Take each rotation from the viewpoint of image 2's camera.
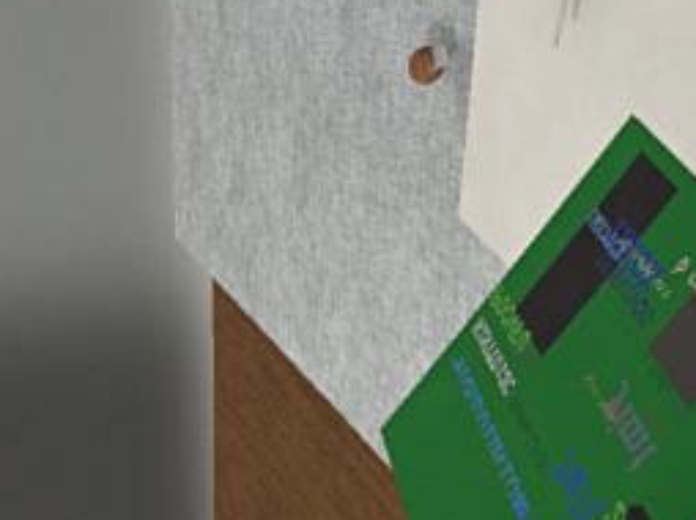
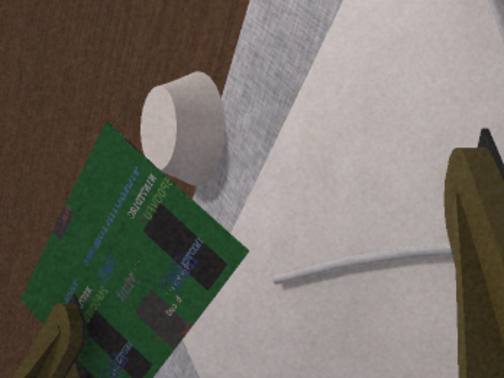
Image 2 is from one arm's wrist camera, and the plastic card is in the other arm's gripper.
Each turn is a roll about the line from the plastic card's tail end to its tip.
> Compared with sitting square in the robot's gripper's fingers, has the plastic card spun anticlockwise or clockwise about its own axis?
anticlockwise
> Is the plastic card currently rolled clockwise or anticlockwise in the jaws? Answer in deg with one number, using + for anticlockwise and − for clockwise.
+31
